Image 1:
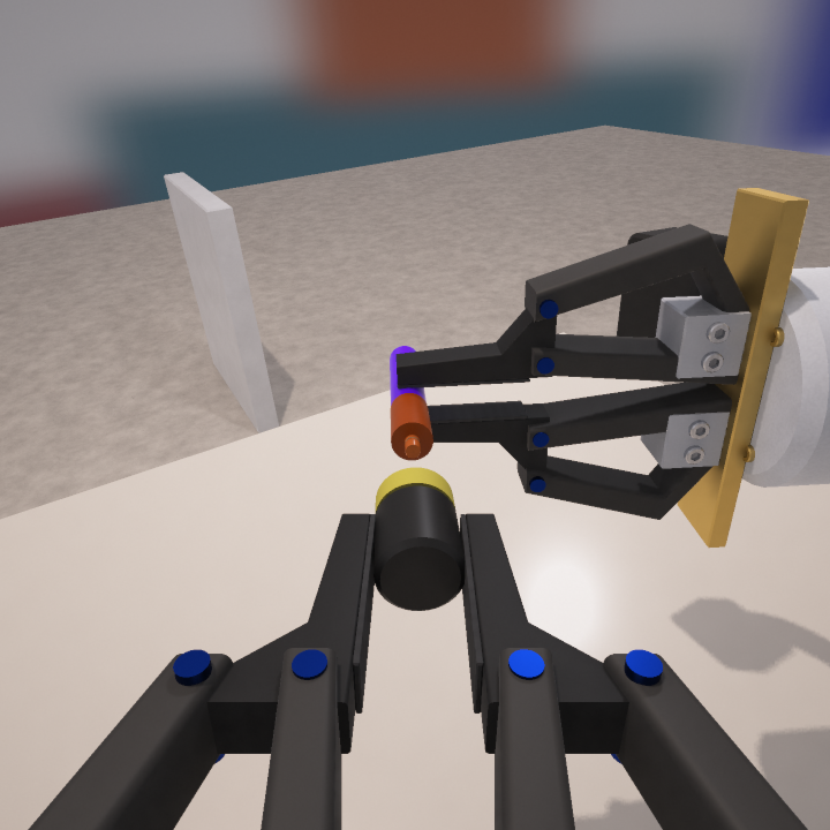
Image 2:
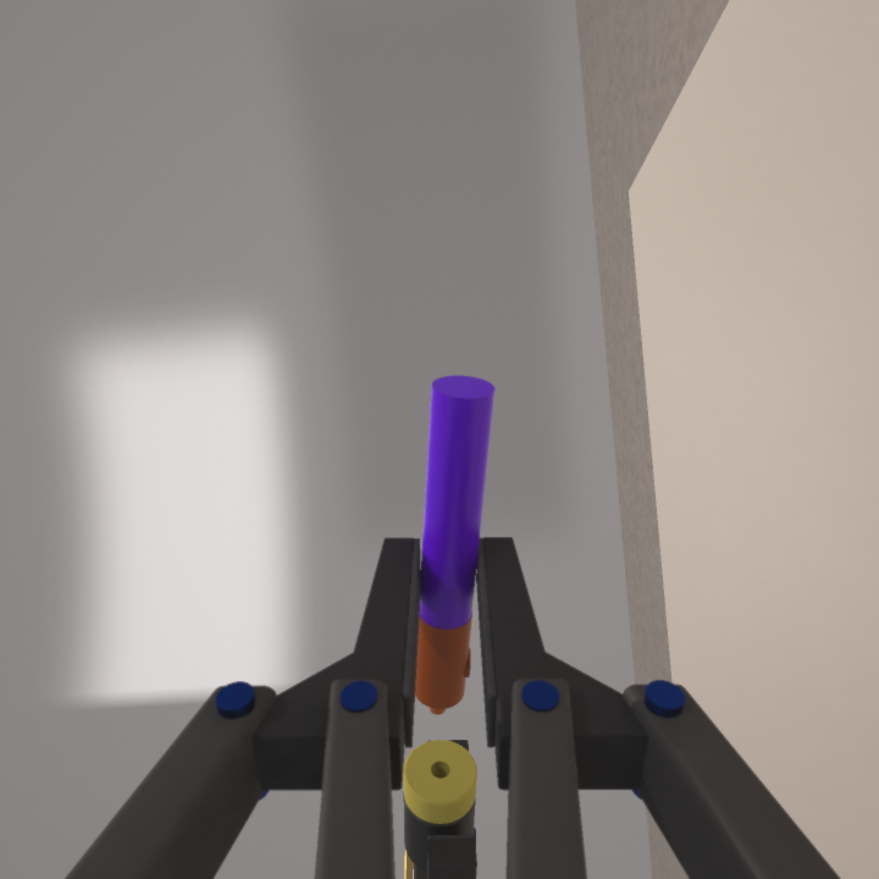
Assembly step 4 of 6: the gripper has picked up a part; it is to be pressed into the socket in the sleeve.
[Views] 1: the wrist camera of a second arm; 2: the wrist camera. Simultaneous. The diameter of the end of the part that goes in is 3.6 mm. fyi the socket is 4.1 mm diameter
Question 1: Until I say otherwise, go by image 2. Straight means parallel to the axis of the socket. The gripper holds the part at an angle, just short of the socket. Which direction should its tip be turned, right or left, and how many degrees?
Right, 2 degrees

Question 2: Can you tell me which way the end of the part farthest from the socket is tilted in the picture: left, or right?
Right

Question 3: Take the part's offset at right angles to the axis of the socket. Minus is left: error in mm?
-0.9 mm
